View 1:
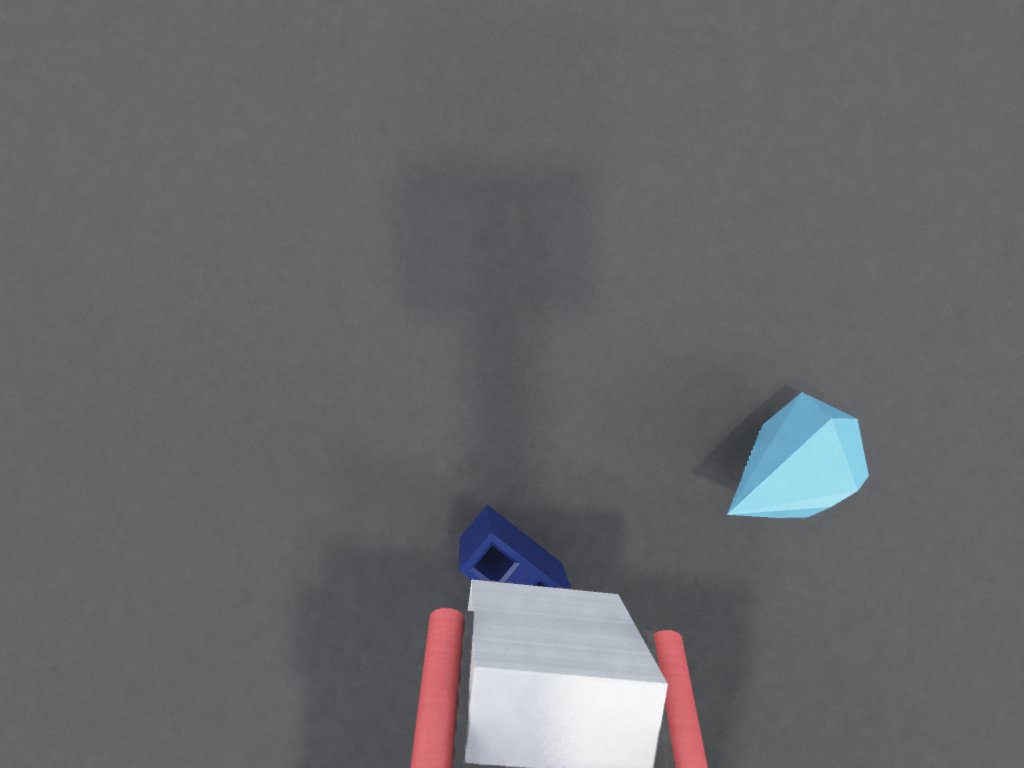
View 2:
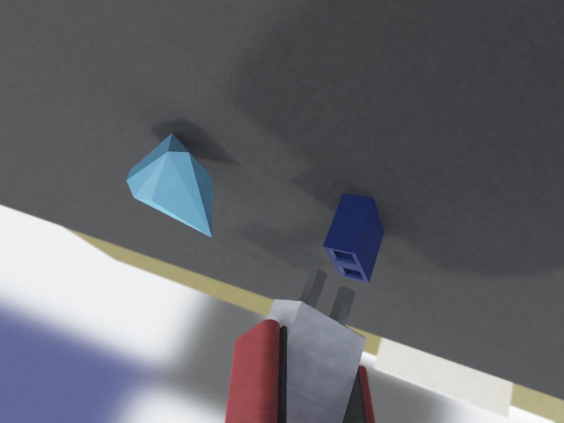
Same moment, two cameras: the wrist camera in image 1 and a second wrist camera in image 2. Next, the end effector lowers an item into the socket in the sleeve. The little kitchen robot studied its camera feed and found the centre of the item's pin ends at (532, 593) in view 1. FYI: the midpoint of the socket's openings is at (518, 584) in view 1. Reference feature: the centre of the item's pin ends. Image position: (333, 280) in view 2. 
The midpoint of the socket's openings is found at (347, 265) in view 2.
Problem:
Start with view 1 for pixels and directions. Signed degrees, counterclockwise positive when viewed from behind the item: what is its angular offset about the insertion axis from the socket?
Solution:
+32
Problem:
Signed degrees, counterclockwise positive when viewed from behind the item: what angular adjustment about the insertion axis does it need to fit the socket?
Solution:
-32
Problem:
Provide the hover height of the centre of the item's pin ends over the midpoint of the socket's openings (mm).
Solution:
6.0 mm
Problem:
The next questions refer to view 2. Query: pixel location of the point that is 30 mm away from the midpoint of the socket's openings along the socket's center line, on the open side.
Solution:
(313, 364)
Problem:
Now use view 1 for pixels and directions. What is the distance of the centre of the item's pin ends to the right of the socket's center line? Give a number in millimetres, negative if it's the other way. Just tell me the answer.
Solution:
2.4
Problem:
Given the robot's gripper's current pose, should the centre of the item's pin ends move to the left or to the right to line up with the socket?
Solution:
left
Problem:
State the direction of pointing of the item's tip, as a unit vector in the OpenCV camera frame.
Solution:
[-0.08, -0.11, 0.99]
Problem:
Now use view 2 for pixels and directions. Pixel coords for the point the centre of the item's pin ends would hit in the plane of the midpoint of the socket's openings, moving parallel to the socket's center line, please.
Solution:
(340, 262)
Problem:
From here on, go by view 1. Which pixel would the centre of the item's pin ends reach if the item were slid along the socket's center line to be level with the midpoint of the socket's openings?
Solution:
(529, 580)
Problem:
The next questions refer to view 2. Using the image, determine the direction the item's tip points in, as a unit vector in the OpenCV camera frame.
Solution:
[0.37, -0.84, 0.40]
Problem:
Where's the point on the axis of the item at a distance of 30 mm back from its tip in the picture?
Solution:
(297, 384)
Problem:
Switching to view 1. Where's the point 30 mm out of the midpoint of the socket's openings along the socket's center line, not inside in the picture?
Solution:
(534, 666)
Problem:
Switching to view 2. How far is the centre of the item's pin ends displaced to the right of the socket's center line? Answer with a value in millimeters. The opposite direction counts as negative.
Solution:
-2.3
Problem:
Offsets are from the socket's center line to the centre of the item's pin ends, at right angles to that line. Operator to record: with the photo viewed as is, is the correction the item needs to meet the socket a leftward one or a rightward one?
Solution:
Rightward
